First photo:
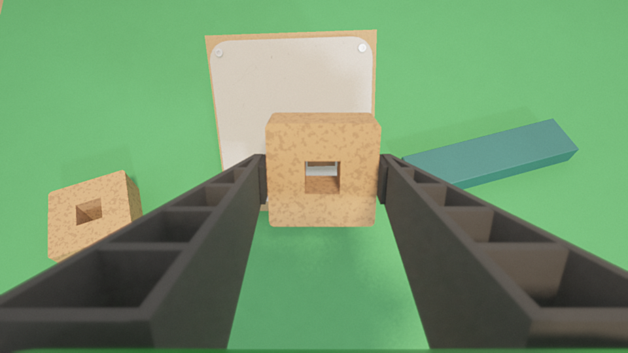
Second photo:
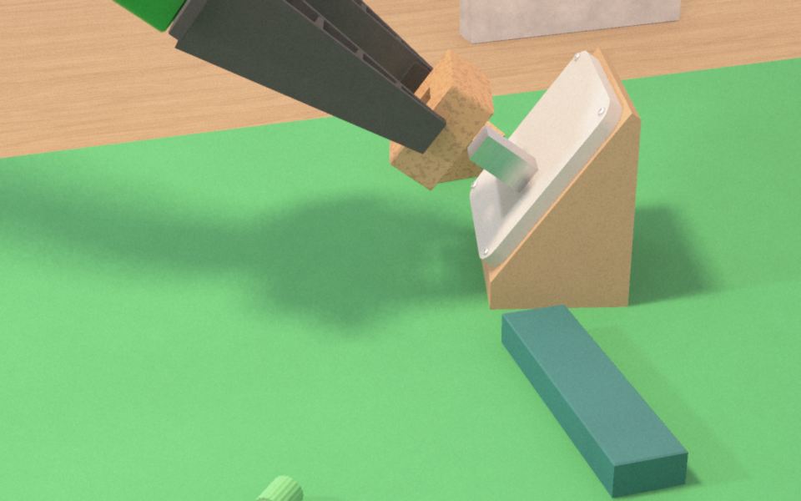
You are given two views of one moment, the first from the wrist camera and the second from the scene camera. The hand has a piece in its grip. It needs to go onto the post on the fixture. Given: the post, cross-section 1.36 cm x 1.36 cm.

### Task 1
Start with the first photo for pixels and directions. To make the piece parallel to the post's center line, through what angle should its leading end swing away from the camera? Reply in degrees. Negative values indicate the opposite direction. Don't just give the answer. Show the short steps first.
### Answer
If it were straight, the piece would be seen about 19° from end-on
It's seen about 19° from end-on
Its back end leans 19 - 19 = 0°
=> 0

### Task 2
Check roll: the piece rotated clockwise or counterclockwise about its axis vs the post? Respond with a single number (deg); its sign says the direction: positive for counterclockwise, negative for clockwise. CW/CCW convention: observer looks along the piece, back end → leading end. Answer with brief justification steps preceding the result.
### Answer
Across its leading end, its midline runs from (272, 160) to (370, 160)
Matched to the post, that would run from (272, 162) to (370, 159)
So it's rolled about 2° clockwise
=> -2
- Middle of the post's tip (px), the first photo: (321, 153)
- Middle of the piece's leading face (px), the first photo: (321, 160)
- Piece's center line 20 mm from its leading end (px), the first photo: (322, 176)
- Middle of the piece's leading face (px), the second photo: (460, 132)
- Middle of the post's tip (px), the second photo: (477, 141)
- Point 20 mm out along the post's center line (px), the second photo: (440, 116)
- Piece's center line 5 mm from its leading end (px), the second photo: (450, 126)
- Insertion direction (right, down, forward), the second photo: [0.81, 0.52, 0.27]
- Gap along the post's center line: 8.9 mm
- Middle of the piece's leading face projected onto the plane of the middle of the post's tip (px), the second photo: (476, 143)
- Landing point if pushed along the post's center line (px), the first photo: (321, 154)
